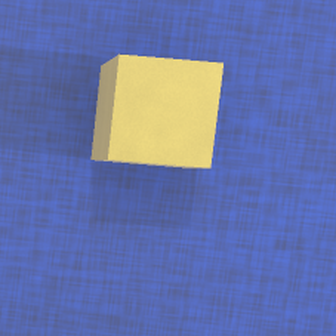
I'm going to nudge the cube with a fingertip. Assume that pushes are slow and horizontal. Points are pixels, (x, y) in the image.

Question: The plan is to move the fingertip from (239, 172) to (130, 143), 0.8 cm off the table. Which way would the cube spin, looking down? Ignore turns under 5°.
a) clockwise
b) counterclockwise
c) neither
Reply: a
